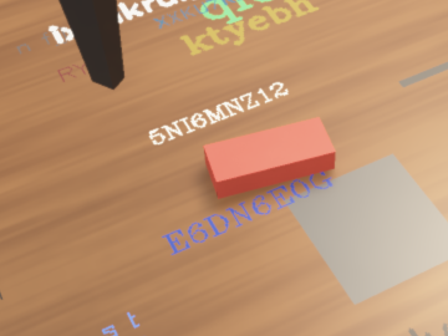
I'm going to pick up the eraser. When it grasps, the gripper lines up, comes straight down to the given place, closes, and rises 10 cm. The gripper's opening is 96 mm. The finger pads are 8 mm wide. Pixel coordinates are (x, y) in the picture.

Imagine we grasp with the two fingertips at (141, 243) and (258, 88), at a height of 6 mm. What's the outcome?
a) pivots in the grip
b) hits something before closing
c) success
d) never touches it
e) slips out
e
